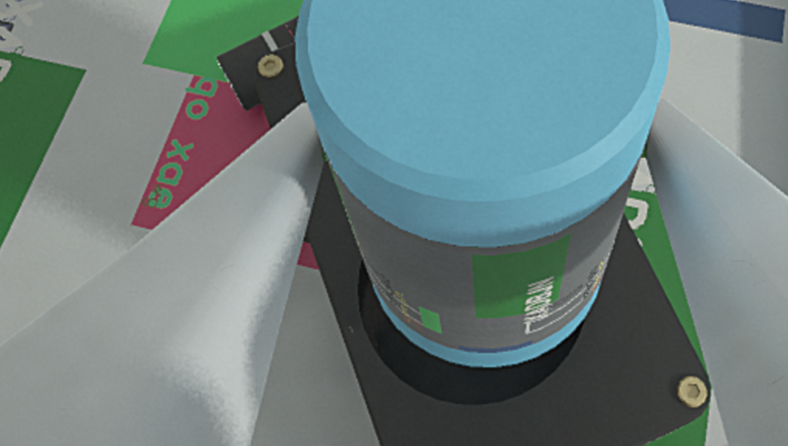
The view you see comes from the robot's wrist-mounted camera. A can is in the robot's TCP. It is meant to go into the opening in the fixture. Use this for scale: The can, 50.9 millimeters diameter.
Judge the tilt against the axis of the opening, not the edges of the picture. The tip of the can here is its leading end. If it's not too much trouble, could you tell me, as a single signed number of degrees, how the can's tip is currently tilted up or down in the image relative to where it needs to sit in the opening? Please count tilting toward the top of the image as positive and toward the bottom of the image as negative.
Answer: -5°
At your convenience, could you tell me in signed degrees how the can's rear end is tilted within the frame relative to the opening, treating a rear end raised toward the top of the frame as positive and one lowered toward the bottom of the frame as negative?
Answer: +5°
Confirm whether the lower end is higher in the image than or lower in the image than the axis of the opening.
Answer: Higher
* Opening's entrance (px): (473, 282)
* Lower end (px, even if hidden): (486, 249)
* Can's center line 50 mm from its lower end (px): (484, 147)
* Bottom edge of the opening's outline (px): (473, 405)
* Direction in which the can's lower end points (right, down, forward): [0.02, 0.52, 0.86]
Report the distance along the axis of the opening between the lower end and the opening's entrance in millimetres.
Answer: Hard to tell from nearly end-on: roughly 14 to 37 mm. A side view would settle it.
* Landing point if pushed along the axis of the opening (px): (486, 270)
